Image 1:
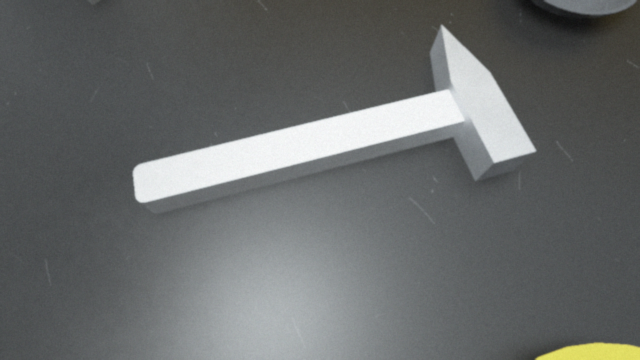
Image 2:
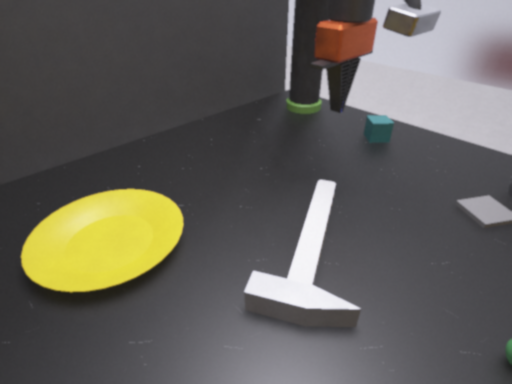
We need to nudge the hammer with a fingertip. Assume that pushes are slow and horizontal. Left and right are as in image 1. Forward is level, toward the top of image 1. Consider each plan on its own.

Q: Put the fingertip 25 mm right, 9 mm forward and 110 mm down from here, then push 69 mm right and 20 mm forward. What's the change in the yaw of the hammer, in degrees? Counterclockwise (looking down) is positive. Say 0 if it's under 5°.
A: 0

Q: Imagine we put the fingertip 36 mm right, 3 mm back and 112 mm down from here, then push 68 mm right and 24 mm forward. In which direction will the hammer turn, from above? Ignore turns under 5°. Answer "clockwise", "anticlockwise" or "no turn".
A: no turn
